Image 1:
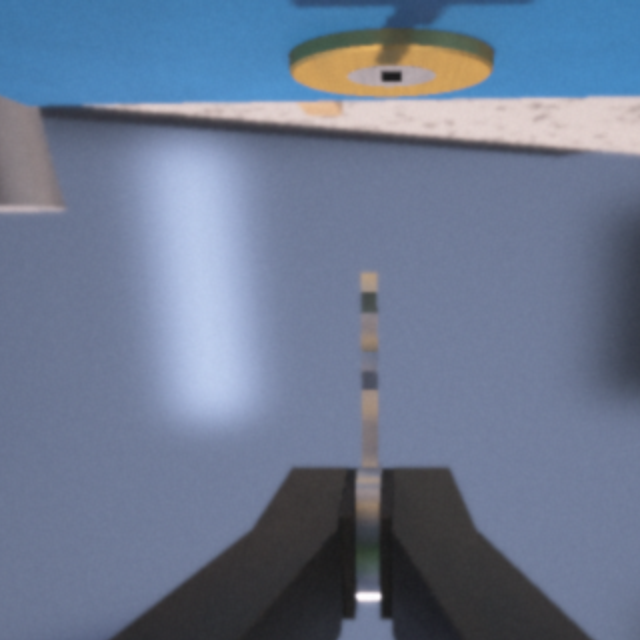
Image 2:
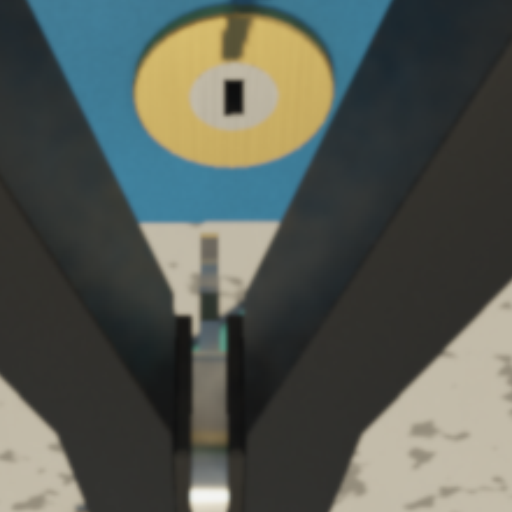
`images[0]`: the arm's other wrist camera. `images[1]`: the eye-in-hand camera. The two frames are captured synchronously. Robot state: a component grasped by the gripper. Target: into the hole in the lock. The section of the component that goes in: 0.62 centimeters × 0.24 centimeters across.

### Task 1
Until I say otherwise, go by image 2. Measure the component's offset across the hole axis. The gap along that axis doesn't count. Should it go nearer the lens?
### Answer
No

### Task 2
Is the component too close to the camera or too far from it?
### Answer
Too close

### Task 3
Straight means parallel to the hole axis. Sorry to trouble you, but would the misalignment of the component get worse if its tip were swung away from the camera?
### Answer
Yes

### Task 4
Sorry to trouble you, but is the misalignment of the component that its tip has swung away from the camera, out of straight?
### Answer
Yes

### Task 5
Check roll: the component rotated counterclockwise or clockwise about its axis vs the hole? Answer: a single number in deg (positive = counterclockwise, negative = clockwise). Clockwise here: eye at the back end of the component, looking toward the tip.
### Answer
0
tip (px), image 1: (369, 273)
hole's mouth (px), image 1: (391, 76)
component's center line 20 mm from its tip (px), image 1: (370, 409)
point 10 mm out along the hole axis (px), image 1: (392, 156)
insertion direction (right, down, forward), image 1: [-0.01, -0.95, -0.32]
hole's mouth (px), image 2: (233, 97)
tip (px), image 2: (209, 238)
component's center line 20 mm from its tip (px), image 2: (209, 344)
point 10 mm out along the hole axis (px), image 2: (235, 151)
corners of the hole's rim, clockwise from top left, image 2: (223, 78), (244, 78), (243, 115), (222, 115)
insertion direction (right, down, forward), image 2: [-0.01, -0.87, 0.50]
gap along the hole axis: 25.9 mm
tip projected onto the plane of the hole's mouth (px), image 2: (206, 92)
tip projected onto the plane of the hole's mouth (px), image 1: (364, 75)
